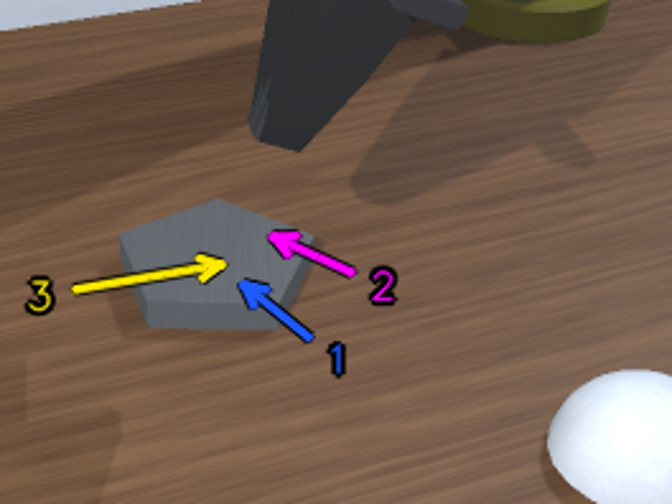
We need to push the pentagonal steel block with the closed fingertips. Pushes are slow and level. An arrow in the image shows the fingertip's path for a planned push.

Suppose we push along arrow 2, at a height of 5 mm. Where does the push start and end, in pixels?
From (351, 272) to (273, 236)

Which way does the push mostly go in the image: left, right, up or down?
left

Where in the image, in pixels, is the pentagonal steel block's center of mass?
(215, 265)

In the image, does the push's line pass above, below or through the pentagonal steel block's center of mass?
Above it

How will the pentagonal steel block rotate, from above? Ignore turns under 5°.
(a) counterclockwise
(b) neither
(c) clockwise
a
